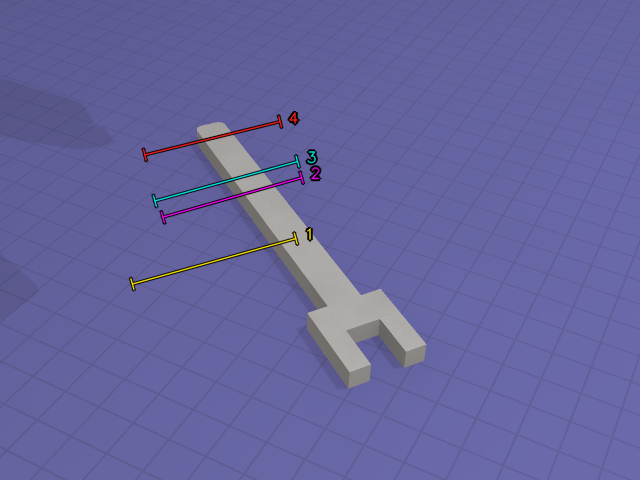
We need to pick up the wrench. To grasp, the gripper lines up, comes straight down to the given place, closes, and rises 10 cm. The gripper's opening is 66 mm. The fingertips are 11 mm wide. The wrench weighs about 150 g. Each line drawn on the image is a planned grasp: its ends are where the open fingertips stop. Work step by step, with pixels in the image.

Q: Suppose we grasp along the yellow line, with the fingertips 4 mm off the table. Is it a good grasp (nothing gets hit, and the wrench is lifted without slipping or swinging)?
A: Open fingertips: (132, 284) and (295, 238)
Way in: a finger hits the wrench at (302, 238).
Answer: No
